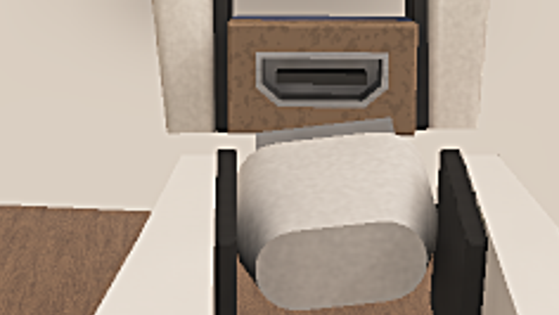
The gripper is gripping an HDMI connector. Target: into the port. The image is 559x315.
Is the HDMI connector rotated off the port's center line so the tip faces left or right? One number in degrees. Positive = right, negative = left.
-2.5
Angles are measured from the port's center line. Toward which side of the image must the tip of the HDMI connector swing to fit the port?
Right
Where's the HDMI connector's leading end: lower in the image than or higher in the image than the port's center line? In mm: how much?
4.3 mm lower
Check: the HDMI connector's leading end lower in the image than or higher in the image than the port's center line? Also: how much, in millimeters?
4.3 mm lower
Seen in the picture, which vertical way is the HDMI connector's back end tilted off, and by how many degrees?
Down, 17.1°
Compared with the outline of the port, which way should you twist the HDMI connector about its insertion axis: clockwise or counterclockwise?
Twist it clockwise.
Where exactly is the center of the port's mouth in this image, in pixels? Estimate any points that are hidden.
(321,79)
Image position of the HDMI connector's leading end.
(325,143)
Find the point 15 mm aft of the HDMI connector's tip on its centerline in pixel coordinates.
(333,208)
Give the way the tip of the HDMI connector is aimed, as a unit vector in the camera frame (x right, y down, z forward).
[0.00, -0.46, 0.89]
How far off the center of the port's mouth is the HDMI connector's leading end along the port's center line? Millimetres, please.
Unclear when looking along the axis: probably 21 to 41 mm. A side view would settle it.
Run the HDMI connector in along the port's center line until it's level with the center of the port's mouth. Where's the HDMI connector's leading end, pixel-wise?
(322,114)
